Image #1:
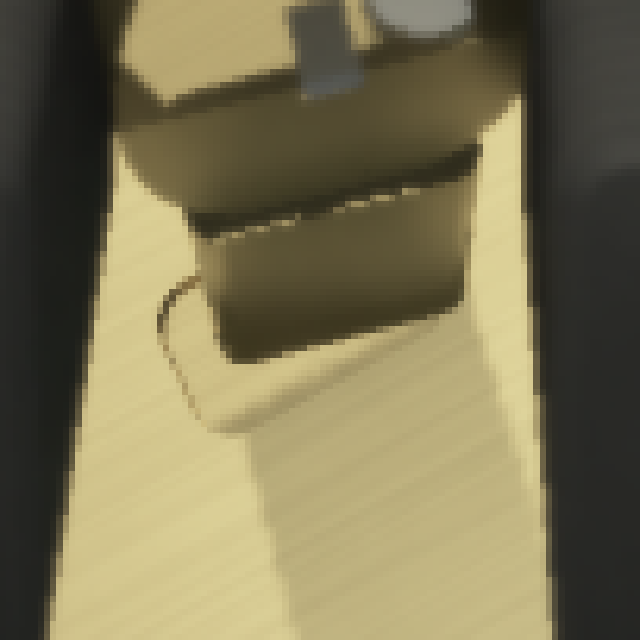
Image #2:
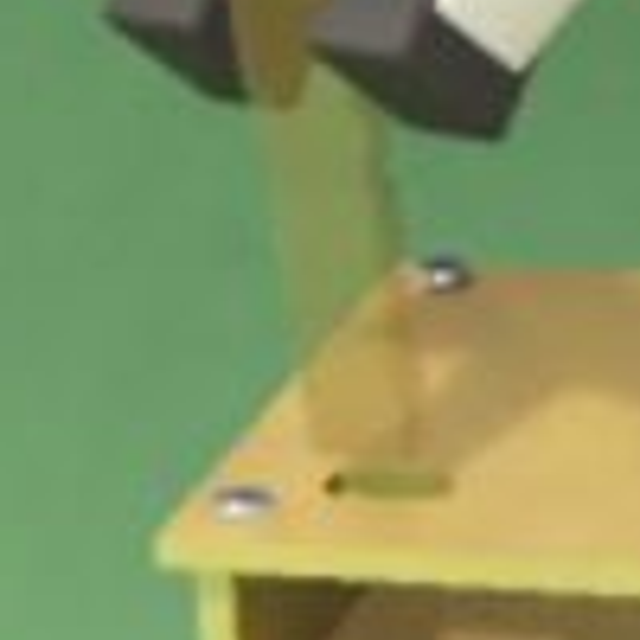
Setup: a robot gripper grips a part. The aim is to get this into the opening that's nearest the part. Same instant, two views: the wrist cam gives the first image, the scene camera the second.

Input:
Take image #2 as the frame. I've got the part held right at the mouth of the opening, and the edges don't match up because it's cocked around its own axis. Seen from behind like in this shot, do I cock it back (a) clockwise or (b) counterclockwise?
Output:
b

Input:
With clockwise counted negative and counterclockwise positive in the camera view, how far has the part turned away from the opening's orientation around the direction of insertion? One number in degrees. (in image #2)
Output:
-13°

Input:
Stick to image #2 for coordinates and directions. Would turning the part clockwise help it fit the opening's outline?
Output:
No.

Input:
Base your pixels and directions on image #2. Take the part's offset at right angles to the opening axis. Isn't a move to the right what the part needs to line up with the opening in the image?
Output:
Yes

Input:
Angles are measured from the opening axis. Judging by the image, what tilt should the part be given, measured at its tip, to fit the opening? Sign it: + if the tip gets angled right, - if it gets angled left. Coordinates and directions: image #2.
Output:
-5°

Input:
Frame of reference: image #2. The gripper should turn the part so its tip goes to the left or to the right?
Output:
So the tip goes to the left.
